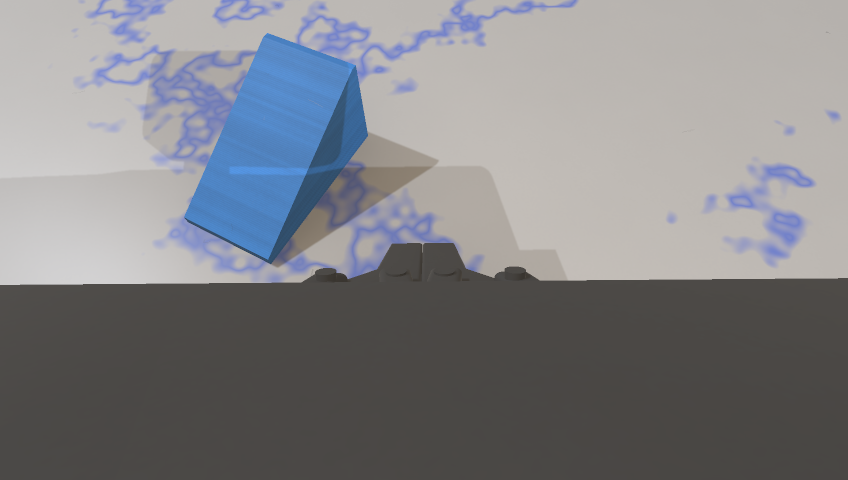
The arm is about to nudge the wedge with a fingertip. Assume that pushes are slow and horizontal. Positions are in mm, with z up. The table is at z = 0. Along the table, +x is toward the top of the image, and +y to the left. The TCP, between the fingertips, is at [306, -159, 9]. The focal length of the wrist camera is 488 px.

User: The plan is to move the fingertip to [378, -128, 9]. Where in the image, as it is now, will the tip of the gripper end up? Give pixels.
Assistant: [336, 84]

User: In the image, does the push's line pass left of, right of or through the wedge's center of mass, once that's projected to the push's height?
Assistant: Right of it

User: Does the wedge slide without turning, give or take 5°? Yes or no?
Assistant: No
